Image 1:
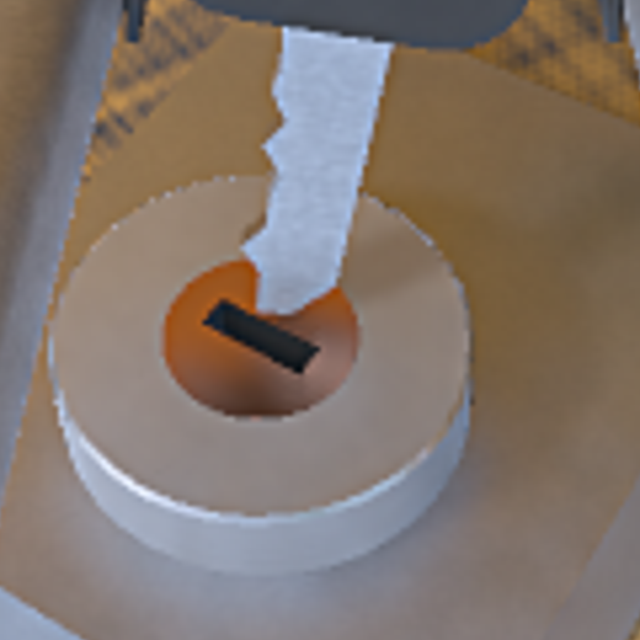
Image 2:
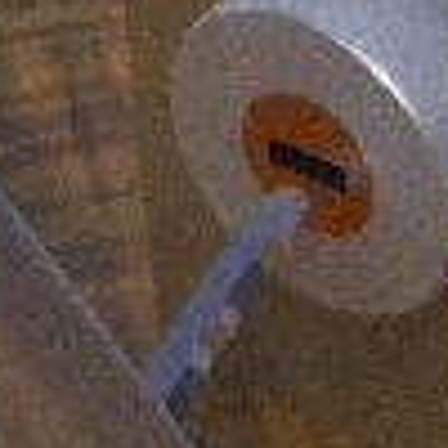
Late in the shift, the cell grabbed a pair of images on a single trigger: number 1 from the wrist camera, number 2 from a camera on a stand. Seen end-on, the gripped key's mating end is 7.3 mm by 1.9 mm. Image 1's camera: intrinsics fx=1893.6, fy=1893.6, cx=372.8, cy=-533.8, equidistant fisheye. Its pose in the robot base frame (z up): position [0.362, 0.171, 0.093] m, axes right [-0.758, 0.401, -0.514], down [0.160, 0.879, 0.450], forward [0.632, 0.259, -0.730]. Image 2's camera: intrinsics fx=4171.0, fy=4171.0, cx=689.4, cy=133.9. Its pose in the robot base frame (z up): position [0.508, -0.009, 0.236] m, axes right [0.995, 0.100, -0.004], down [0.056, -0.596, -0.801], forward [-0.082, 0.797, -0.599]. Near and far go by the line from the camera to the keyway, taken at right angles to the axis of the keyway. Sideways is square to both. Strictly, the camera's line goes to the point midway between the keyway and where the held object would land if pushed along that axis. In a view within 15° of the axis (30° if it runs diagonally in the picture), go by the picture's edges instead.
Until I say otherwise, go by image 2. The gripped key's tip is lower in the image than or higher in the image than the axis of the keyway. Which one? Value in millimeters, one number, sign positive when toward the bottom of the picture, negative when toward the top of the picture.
+1
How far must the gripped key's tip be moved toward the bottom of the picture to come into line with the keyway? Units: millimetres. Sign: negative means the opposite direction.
-1
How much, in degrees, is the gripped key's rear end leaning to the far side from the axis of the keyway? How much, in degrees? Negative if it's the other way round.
+18
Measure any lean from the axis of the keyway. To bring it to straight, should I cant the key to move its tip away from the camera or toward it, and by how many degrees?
Tip away from the camera, 18°
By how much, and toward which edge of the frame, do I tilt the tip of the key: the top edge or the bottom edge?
16° toward the bottom edge
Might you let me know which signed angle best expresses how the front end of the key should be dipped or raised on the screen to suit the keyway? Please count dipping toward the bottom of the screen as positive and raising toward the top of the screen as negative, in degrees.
+16°
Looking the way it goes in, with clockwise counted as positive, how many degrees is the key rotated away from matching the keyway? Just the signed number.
-31
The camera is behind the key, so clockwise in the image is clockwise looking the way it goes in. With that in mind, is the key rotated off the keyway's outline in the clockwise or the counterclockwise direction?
It's rotated off in the counterclockwise direction.
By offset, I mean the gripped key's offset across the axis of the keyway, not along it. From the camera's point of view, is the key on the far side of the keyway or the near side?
The far side
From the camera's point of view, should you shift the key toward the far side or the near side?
The near side
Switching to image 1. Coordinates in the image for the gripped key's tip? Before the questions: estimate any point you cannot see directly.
(273, 304)
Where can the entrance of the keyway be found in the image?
(260, 336)
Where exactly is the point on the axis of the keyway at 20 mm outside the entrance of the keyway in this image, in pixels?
(245, 161)
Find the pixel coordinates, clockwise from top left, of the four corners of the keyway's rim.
(221, 298), (320, 349), (300, 375), (201, 323)
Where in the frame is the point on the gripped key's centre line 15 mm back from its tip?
(313, 121)
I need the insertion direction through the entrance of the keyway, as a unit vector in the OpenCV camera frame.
[0.00, 0.85, 0.52]
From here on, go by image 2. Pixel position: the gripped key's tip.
(296, 193)
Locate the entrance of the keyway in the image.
(308, 164)
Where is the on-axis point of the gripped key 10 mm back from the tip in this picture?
(228, 294)
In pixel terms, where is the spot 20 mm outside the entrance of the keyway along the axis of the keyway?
(146, 297)
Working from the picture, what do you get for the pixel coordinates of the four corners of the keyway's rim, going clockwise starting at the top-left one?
(267, 135), (347, 168), (348, 194), (269, 160)
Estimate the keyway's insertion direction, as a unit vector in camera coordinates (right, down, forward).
[0.55, -0.50, 0.67]
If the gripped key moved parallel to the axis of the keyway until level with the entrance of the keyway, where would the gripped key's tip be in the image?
(310, 182)
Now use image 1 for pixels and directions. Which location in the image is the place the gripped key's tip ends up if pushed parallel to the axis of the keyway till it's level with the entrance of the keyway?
(274, 317)
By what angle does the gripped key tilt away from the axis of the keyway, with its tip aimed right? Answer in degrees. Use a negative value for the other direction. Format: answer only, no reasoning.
-13
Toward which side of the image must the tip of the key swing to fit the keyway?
Right
